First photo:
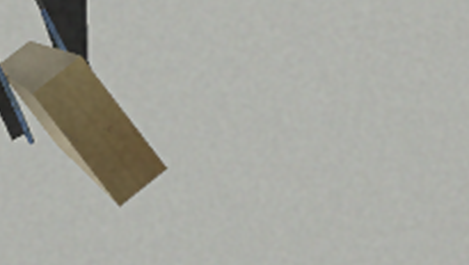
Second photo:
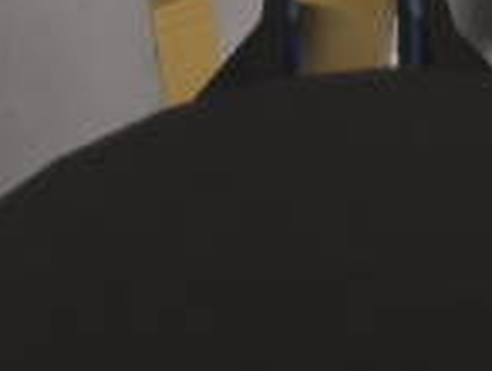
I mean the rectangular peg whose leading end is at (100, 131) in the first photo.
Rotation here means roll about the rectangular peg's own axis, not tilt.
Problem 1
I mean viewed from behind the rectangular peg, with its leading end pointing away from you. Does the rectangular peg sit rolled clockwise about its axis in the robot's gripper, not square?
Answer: Yes
